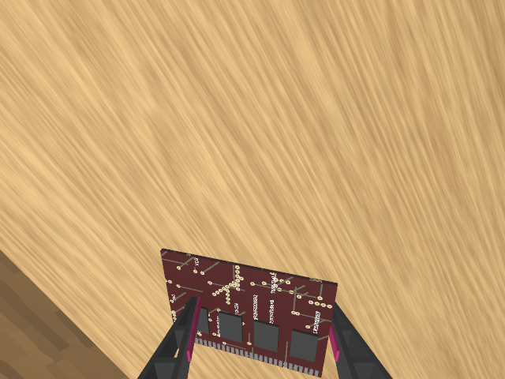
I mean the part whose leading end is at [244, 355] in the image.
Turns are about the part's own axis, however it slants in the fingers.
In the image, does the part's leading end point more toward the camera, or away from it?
away
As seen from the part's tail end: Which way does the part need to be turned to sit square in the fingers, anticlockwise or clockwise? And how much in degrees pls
16° anticlockwise
